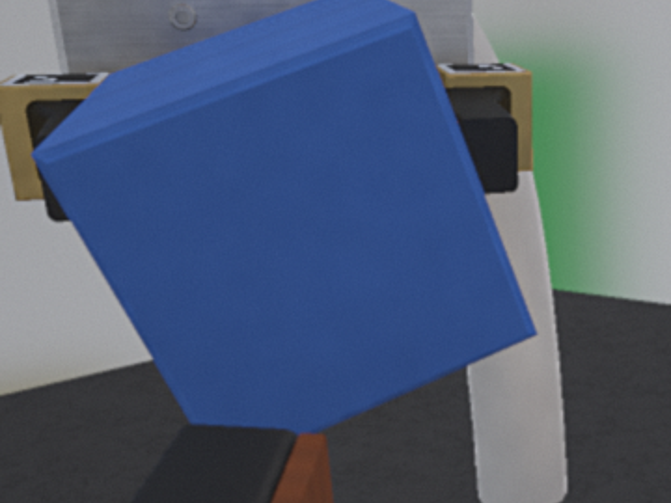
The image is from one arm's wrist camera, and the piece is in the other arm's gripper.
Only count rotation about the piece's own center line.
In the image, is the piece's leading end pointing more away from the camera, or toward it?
Toward
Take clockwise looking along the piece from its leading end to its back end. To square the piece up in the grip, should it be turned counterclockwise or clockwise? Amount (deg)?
Clockwise, 18.9°
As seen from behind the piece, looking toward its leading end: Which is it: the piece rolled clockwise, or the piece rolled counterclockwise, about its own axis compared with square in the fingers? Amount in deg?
Clockwise, 18.9°
